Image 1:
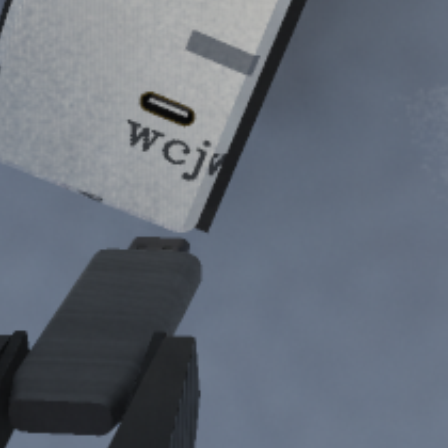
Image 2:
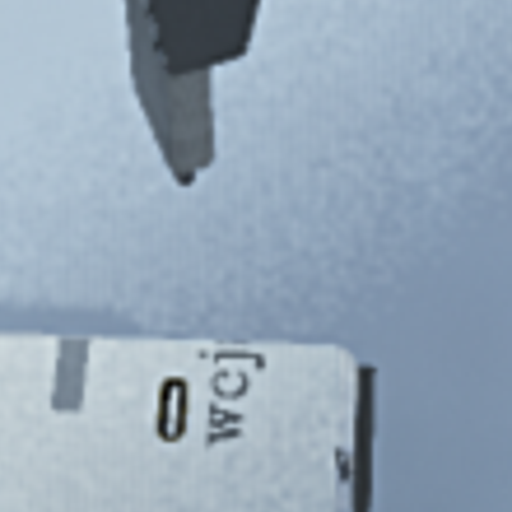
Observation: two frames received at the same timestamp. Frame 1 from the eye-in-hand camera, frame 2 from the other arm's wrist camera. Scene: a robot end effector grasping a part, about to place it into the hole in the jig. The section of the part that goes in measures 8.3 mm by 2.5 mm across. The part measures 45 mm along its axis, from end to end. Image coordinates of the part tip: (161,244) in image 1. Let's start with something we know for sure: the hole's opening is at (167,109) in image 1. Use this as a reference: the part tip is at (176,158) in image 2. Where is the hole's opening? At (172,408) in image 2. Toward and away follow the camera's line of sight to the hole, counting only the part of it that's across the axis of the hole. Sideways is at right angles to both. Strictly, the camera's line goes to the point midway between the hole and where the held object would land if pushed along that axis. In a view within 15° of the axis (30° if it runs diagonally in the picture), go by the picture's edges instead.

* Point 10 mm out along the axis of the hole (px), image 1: (154,133)
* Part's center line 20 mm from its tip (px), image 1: (121,313)
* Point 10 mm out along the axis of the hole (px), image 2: (169,362)
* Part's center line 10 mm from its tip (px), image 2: (172,106)
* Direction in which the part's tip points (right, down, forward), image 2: [-0.01, 0.62, 0.78]
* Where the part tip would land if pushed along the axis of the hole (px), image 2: (187,354)
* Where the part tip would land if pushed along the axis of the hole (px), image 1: (210,133)

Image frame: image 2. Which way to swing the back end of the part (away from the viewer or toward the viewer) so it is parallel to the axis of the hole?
Away

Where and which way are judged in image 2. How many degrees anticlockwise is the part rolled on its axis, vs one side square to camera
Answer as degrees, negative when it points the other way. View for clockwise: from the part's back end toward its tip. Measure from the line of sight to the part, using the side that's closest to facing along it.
16

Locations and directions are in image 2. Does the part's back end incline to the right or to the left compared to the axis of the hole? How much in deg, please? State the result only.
Left, 1°

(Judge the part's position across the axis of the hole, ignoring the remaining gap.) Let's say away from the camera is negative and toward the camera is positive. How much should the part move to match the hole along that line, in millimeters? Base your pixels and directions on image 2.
+7.8 mm

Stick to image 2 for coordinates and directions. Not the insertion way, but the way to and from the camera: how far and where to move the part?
7.8 mm closer to the camera

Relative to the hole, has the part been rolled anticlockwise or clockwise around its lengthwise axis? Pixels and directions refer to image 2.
Anticlockwise

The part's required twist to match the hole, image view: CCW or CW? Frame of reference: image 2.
CW

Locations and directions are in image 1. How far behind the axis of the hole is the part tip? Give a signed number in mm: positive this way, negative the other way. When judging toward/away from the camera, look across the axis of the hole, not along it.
0.7

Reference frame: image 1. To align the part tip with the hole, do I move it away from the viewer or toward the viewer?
Toward
